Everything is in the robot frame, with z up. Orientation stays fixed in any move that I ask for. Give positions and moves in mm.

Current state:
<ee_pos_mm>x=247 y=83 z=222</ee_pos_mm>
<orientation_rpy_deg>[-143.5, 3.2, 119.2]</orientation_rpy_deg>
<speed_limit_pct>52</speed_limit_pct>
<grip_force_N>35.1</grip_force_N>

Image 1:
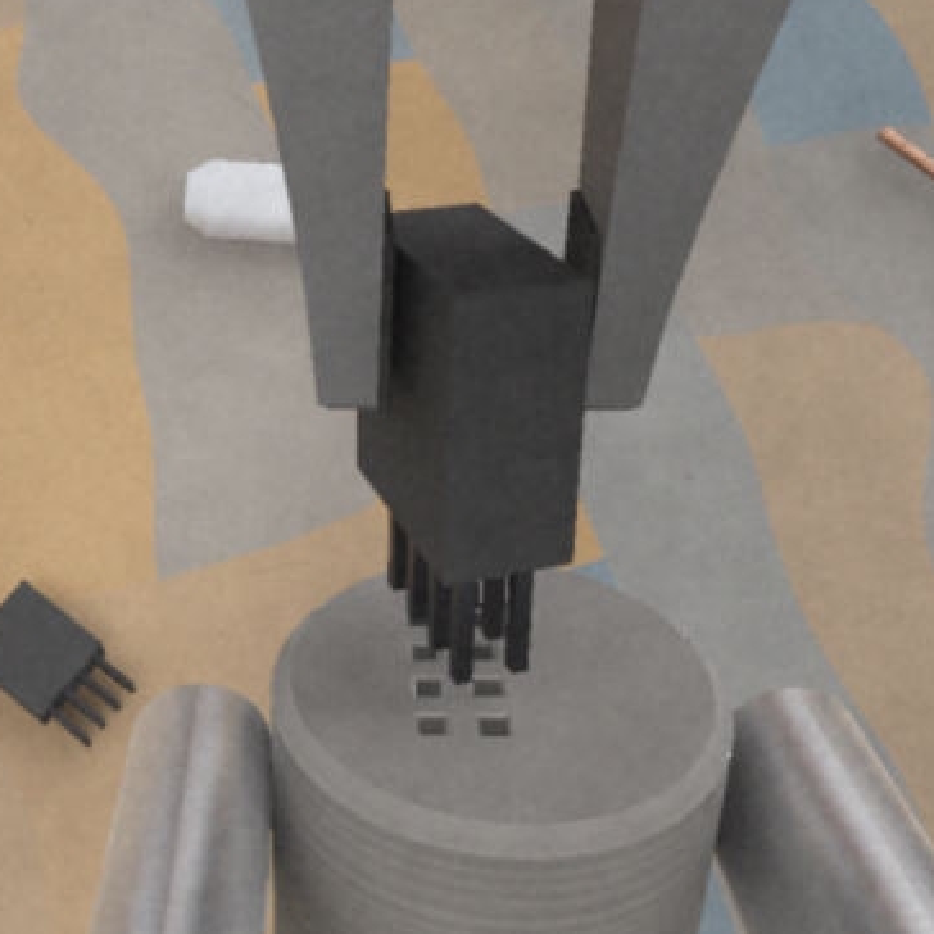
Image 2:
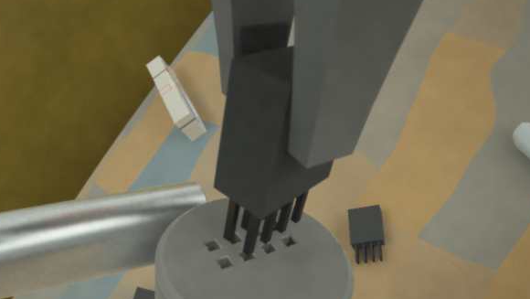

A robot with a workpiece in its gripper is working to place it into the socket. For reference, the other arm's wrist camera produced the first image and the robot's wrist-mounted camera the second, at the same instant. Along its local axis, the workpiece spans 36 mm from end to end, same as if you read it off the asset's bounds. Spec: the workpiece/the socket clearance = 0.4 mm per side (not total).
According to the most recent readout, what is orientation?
[-143.5, 3.2, 119.2]
